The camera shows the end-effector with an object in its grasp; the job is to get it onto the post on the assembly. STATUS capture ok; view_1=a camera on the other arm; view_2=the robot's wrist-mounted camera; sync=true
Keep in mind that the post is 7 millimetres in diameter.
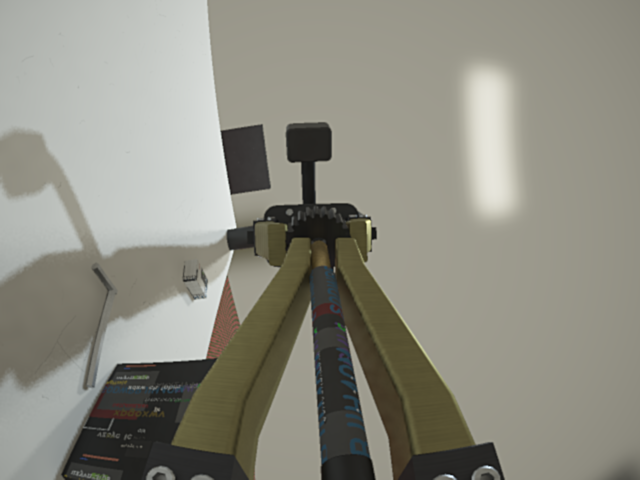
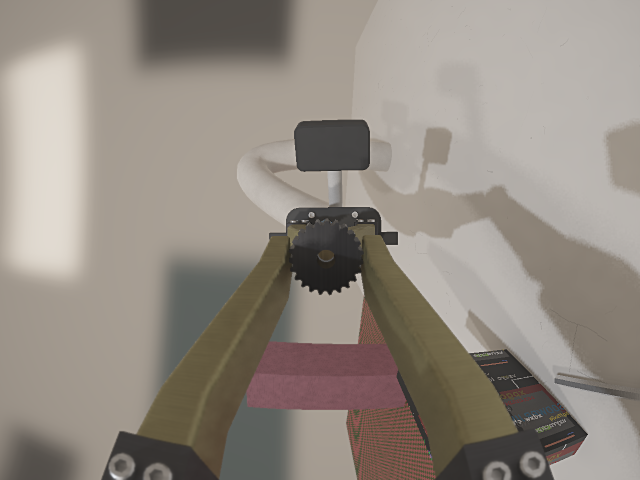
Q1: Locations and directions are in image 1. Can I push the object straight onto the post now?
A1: Yes. It's lined up and straight, so slide it straight on.
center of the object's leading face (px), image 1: (318, 245)
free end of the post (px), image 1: (318, 248)
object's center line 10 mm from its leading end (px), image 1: (317, 236)
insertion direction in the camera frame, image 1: [0.06, 0.40, -0.91]
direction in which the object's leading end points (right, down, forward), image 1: [0.06, 0.40, -0.91]
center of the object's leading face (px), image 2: (326, 253)
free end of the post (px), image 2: (326, 252)
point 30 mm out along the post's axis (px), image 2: (326, 270)
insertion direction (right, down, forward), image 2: [0.02, -0.16, 0.99]
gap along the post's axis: 2.7 mm
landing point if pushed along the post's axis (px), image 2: (326, 252)
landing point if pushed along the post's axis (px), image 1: (318, 248)
